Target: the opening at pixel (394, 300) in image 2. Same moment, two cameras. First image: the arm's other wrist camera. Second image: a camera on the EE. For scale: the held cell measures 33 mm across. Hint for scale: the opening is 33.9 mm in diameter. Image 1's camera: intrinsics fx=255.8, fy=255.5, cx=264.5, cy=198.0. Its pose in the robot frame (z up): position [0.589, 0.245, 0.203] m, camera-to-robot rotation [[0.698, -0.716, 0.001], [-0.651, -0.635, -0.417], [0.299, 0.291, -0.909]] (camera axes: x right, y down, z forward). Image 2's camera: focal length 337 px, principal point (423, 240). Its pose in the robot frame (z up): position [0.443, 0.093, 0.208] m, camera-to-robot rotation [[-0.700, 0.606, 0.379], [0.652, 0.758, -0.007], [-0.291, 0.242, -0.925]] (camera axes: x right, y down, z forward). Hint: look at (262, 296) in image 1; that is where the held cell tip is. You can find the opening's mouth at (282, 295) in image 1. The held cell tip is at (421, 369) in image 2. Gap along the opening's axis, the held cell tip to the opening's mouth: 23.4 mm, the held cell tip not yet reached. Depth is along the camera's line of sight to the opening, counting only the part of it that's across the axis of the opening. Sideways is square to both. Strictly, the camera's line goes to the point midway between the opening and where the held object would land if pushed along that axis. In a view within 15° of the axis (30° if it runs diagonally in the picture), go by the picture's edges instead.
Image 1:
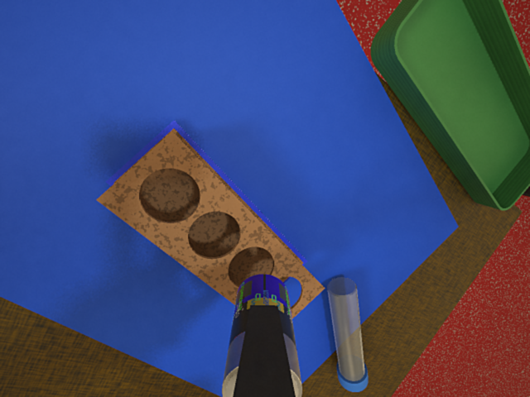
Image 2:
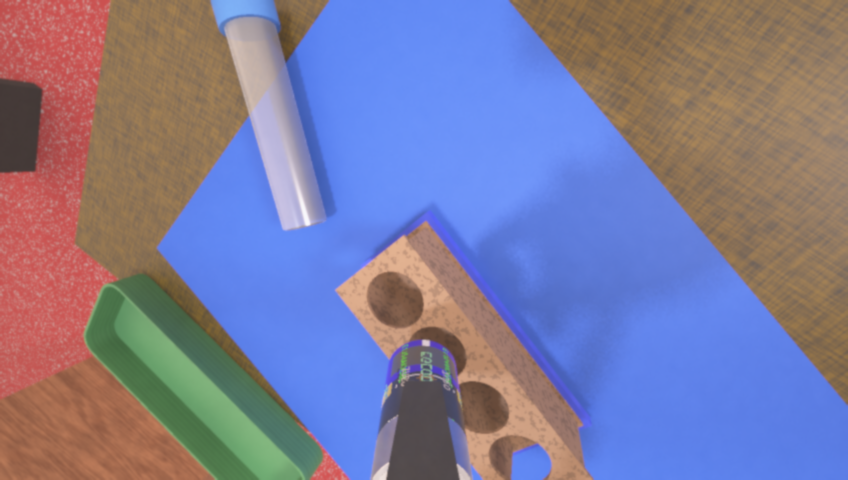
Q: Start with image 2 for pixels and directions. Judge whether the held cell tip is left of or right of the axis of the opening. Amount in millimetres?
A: Right, 31 mm
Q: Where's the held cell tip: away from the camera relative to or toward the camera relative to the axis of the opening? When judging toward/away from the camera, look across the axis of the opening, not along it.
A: Away
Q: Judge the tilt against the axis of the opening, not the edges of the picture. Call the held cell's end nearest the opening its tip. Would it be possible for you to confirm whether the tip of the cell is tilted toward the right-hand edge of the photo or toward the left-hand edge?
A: It is tilted toward the left-hand edge.
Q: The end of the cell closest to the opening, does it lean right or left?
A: It leans left.
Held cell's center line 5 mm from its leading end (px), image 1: (262, 301)
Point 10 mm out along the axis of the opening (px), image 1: (287, 304)
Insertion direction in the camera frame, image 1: [-0.30, -0.29, 0.91]
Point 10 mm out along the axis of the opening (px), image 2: (387, 308)
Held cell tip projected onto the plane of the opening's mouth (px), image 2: (434, 343)
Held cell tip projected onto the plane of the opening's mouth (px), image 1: (253, 275)
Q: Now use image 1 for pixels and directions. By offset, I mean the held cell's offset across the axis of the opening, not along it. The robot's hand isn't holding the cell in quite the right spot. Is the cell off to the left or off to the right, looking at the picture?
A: It's off to the left.
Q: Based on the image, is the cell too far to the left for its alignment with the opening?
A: Yes
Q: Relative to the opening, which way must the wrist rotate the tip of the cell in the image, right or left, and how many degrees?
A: Left, 15 degrees
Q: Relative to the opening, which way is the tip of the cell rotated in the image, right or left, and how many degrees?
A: Right, 15 degrees
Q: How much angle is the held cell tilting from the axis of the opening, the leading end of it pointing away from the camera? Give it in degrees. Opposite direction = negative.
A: 8
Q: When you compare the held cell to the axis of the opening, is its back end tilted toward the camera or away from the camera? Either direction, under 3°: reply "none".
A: Toward
